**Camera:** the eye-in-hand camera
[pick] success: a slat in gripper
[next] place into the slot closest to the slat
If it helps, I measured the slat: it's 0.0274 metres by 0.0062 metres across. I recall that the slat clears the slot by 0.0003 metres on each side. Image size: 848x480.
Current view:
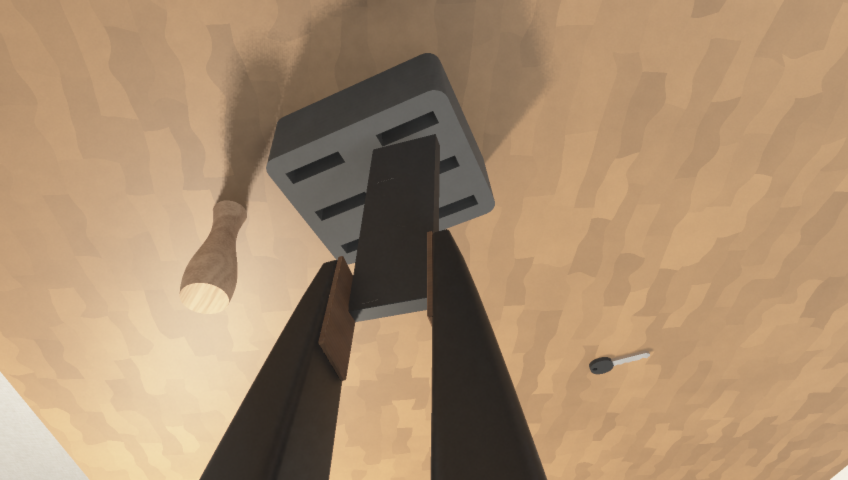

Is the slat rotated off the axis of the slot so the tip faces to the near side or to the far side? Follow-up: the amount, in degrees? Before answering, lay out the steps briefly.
If it were straight, the slat would be seen about 33° from end-on
It's seen about 37° from end-on
Its back end leans 37 - 33 = 4° to the far side, so its tip points to the near side
=> Near side, 4 degrees
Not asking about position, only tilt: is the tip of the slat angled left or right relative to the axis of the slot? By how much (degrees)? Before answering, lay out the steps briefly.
Tip at (406, 147)
50 mm back along its center line: (398, 232)
If it were straight, that would be at (412, 226)
The difference has a component of 14.6 px left
At about 2.86 px/mm, that's 14.6 / 2.86 = 5.1 mm
Its back end leans asin(5.1 / 50) = 6° that way, so its tip points right
=> Right, 6 degrees
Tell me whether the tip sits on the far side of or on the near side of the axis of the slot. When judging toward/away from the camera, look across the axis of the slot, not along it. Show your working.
Tip at (406, 147), slot at (407, 129)
Gap along the axis ≈ 18.3 mm
Pushed straight in, it lands at (404, 124)
Its miss has a component of 5.0 px to the near side
Scale that way ≈ 1.98 px/mm
Offset = 5.0 / 1.98 = 2.5 mm
=> Near side
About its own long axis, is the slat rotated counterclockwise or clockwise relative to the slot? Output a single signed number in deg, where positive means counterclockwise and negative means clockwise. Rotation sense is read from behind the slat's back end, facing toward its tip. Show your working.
Across its tip, its midline runs from (375, 154) to (437, 139)
Matched to the slot, that would run from (377, 157) to (436, 136)
So it's rolled about 6° clockwise
=> -6
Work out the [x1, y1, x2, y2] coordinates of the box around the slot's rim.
[375, 110, 439, 146]
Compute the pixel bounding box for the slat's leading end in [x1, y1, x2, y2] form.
[373, 133, 440, 160]
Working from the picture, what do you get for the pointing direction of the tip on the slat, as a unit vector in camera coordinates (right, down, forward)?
[0.03, -0.71, 0.70]
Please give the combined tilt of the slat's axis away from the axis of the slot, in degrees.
7 degrees
